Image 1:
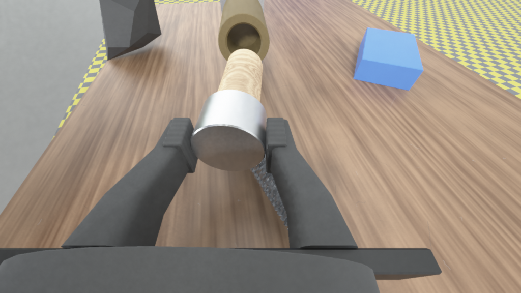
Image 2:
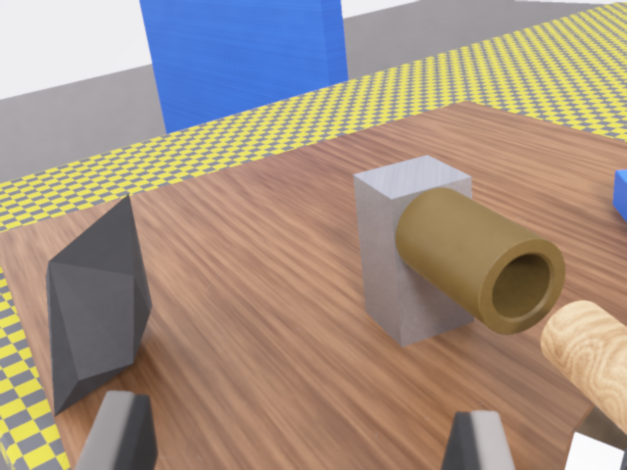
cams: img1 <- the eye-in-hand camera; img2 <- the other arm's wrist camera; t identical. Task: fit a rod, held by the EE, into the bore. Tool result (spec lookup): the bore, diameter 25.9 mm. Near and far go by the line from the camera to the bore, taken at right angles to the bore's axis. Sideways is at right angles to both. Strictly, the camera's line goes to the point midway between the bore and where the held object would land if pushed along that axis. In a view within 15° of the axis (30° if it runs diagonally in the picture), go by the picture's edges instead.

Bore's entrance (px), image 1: [244, 43]
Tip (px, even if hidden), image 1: [245, 65]
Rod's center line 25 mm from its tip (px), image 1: [241, 86]
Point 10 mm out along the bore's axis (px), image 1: [244, 49]
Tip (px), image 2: [569, 330]
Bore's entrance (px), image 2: [523, 287]
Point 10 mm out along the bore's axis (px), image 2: [541, 299]
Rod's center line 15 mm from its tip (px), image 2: [597, 353]
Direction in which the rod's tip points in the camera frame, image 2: [-0.27, -0.38, 0.88]
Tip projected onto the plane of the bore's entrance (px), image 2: [523, 299]
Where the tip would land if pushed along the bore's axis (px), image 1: [244, 50]
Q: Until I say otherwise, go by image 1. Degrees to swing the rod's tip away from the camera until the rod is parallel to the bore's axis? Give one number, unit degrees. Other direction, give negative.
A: 0
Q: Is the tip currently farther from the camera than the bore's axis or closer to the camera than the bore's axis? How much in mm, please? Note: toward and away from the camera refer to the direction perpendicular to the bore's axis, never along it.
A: 5.0 mm farther
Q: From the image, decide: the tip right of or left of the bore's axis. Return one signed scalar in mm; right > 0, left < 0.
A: 0.2
